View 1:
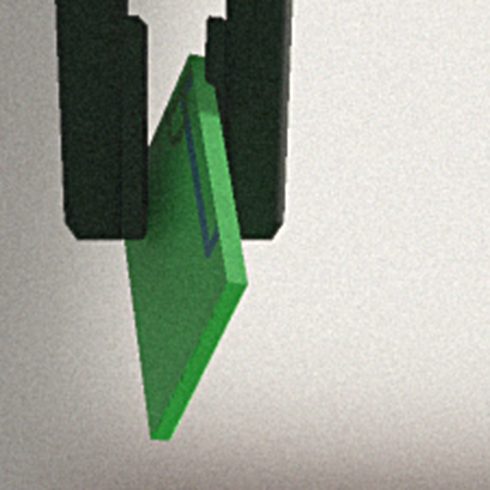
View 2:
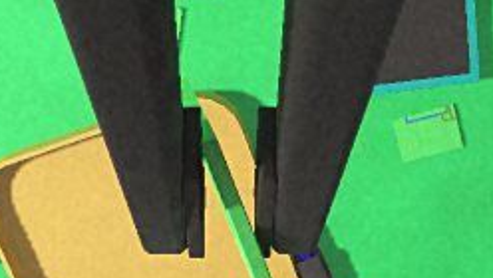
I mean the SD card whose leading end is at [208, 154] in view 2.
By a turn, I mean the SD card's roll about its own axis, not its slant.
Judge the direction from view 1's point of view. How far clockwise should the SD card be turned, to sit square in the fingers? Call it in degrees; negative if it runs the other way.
-20

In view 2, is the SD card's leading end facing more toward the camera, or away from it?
Away

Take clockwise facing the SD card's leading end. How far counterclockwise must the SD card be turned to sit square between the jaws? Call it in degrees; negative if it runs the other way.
+20

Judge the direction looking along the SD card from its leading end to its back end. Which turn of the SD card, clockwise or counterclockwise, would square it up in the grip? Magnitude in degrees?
20 degrees counterclockwise
